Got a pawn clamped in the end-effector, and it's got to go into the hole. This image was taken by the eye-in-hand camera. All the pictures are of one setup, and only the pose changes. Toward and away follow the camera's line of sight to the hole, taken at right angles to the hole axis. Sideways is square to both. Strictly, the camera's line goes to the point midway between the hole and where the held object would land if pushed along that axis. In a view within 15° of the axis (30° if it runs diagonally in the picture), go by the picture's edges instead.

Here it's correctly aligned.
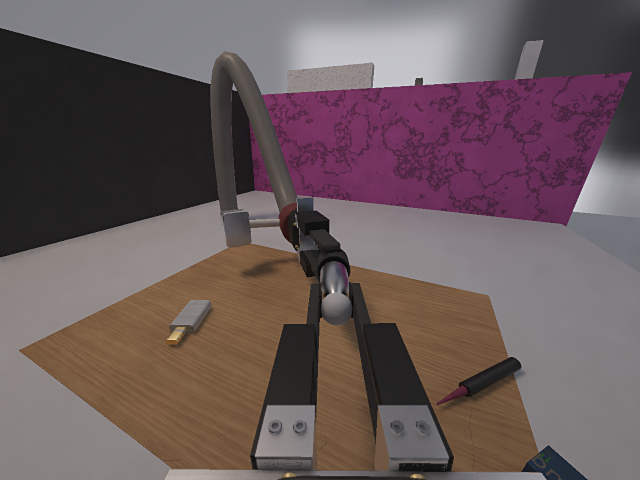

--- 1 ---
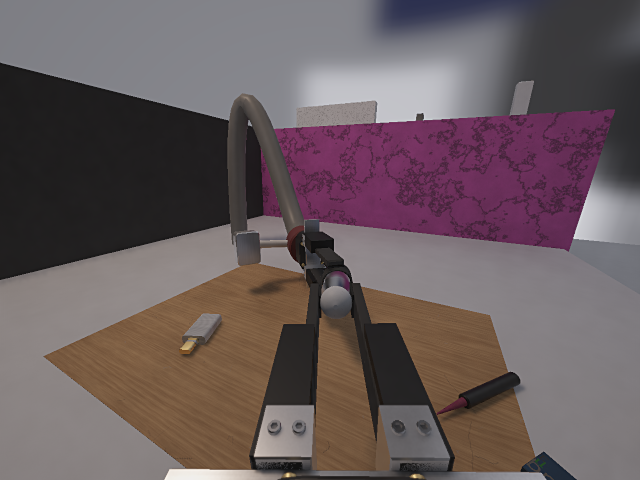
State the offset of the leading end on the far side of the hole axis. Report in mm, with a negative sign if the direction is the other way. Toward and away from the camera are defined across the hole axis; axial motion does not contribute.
-9.1
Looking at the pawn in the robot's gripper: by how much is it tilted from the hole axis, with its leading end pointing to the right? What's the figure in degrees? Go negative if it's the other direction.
+1
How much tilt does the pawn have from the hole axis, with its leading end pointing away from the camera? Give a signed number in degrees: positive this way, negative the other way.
+9
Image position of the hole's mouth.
(337, 284)
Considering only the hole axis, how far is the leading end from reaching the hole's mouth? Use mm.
Unclear at this size: probably 8 to 35 mm. A closer look would settle it.

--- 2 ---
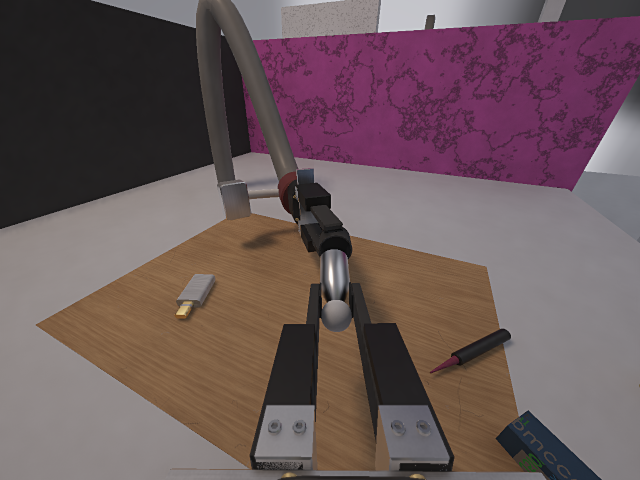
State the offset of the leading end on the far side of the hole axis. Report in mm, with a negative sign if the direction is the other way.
+1.0
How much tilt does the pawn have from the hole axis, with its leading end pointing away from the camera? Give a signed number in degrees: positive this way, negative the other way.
-13
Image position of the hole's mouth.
(335, 250)
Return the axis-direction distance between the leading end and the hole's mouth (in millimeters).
14.4

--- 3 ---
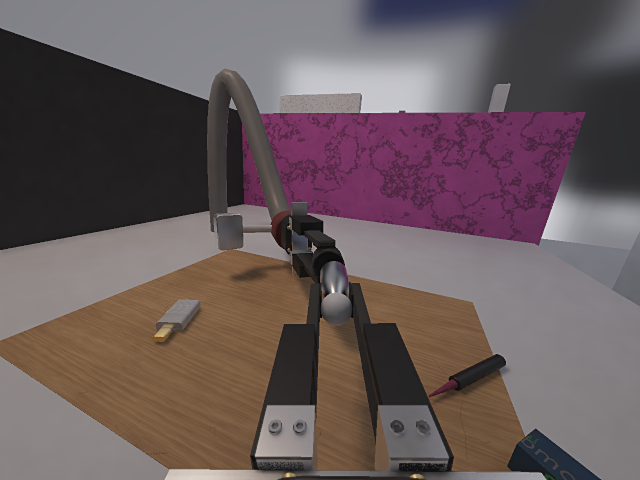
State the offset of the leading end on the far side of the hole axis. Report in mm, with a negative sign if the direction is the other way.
+3.5
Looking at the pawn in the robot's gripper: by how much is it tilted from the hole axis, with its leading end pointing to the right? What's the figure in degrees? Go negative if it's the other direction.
+4
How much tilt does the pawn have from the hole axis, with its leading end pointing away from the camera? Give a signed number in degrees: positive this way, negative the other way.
-4
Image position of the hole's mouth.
(328, 266)
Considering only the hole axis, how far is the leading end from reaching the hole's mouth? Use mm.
Unclear at this size: probably 0 to 25 mm. A closer look would settle it.

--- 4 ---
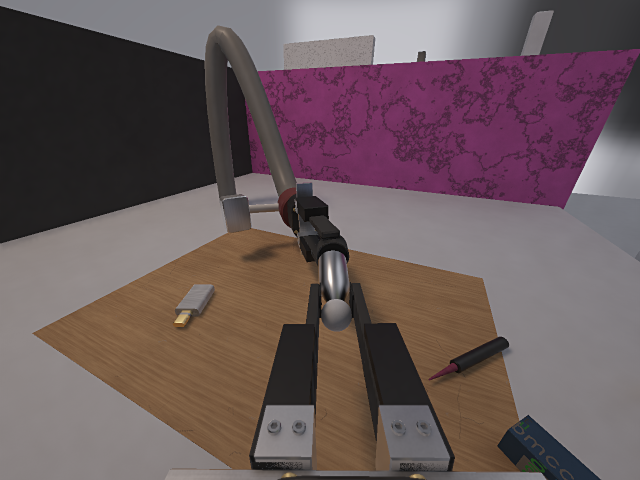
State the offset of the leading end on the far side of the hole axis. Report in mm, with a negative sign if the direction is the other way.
-4.7
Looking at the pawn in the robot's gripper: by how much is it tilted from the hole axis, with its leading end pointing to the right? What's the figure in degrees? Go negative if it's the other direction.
0
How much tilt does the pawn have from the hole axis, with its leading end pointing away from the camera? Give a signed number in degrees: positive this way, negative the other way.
-15
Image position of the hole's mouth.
(332, 257)
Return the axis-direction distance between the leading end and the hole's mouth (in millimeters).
17.7

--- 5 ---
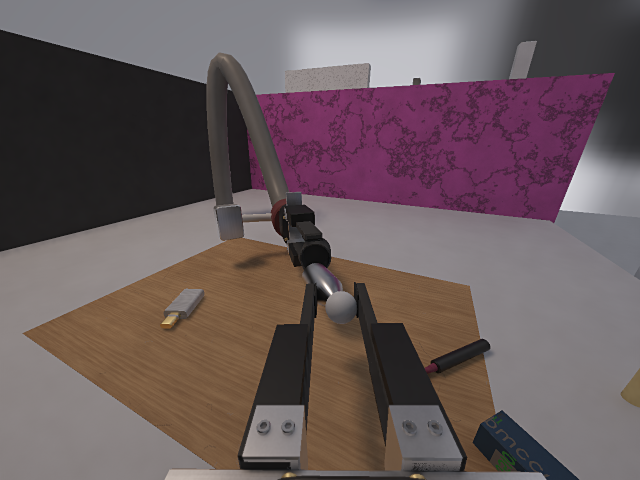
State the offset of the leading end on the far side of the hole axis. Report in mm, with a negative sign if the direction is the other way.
+6.3
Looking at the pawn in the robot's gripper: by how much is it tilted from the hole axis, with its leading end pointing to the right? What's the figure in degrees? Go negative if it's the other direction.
-21
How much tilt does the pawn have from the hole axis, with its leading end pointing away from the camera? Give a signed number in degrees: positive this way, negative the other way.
+4
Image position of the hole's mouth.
(315, 258)
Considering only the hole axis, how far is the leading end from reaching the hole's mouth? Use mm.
Unclear at this size: probably 14 to 40 mm. A closer look would settle it.

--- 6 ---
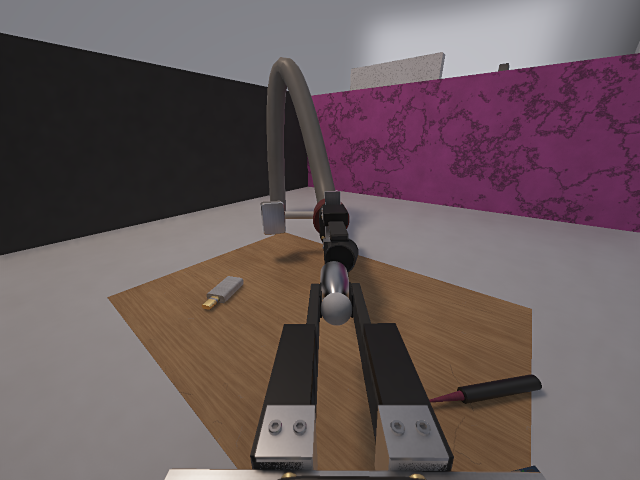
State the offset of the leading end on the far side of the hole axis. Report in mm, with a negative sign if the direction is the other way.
+5.5
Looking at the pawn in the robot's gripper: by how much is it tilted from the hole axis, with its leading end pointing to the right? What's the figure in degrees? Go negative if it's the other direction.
-13
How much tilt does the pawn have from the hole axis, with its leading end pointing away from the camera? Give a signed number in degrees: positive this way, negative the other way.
+6
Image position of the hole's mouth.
(339, 259)
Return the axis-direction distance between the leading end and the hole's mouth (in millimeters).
21.9

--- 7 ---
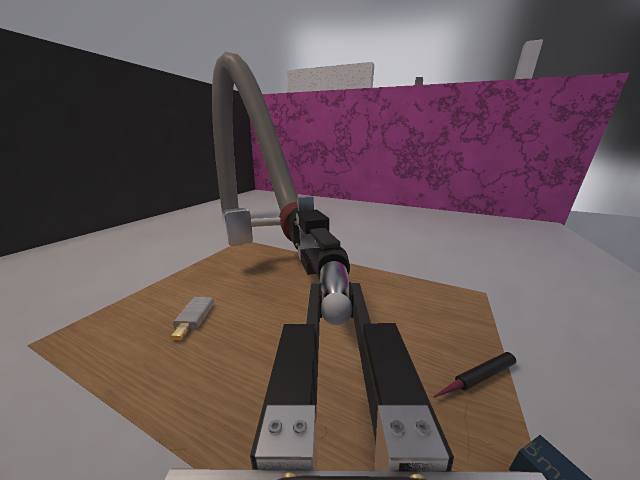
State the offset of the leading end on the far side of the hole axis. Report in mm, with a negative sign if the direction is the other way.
-0.1
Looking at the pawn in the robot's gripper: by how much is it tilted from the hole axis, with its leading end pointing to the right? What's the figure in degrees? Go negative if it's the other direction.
0
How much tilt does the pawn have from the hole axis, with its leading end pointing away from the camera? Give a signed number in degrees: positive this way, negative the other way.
0
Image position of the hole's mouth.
(333, 268)
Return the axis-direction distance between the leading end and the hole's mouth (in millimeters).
11.6
